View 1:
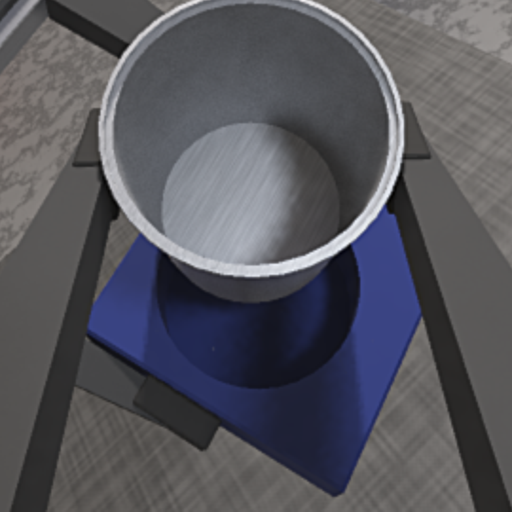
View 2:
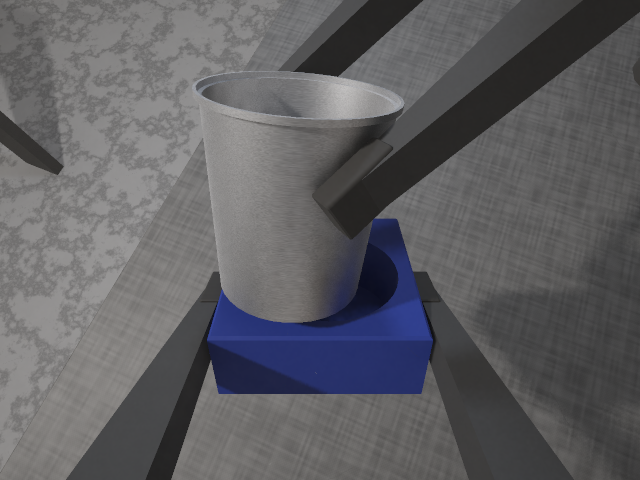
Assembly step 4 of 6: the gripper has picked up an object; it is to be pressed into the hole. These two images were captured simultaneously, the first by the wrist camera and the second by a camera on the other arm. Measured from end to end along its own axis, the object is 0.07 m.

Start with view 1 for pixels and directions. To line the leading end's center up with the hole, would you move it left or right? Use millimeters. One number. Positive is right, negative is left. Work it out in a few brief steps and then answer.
Leading end at [250, 207], hole at [258, 279]
Gap along the axis ≈ 6.7 mm
Pushed straight in, it lands at [251, 215]
Its miss has a component of 6.7 px left
Scale that way ≈ 3.48 px/mm
Offset = 6.7 / 3.48 = 1.9 mm
Final answer: 1.9
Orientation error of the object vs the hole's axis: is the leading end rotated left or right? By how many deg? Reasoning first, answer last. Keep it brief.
Leading end at [250, 207]
50 mm back along its center line: [251, 151]
If it were straight, that would be at [249, 131]
The difference has a component of 1.5 px right
At about 4.33 px/mm, that's 1.5 / 4.33 = 0.3 mm
Its rear end leans asin(0.3 / 50) = 0° that way
Final answer: 0°
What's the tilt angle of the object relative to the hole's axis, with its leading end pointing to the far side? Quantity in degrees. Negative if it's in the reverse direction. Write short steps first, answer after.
If it were straight, the object would be seen about 20° from end-on
It's seen about 15° from end-on
Its rear end leans 20 - 15 = 5° to the near side, so its leading end points to the far side
Final answer: 5
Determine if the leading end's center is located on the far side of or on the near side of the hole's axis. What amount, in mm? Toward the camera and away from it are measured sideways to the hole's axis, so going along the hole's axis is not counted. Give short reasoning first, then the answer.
View 1: leading end at [250, 207], hole at [258, 279]
View 2: leading end at [290, 276], hole at [329, 272]
Let g be the gap along the axis, d the offset away from view 1's camera, and s the offset to the right in view 1
s ≈ -1.9 mm
In view 1 it looks 20.0 mm out along the axis: 0.26 g + 0.97 d + 0.02 s = 20.0
In view 2 it looks -1.9 mm out along the axis: 0.78 g - 0.32 d + 0.53 s = -1.9
Solving: g = 6.6 mm, d = 18.9 mm
Final answer: far side, 18.9 mm
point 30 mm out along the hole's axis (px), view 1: [258, 247]
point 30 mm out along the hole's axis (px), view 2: [330, 209]
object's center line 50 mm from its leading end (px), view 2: [296, 152]
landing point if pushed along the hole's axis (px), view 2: [290, 289]
